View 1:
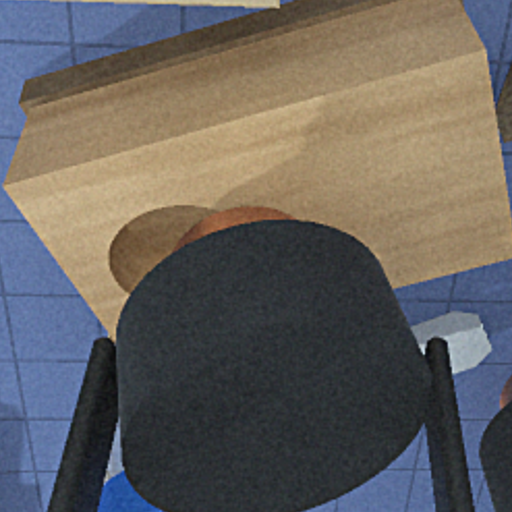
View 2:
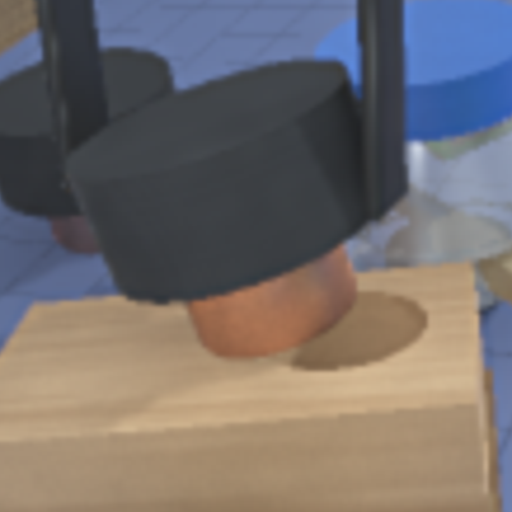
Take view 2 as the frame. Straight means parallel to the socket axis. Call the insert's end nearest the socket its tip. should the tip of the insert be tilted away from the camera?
yes
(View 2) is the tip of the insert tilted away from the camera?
no
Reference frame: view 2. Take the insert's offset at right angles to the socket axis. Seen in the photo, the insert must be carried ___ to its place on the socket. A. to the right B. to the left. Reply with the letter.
A
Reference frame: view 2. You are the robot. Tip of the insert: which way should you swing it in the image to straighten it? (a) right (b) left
b
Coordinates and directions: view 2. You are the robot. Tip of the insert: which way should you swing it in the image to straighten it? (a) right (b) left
b
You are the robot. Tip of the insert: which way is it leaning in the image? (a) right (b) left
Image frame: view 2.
a
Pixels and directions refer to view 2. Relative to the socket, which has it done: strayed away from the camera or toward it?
away
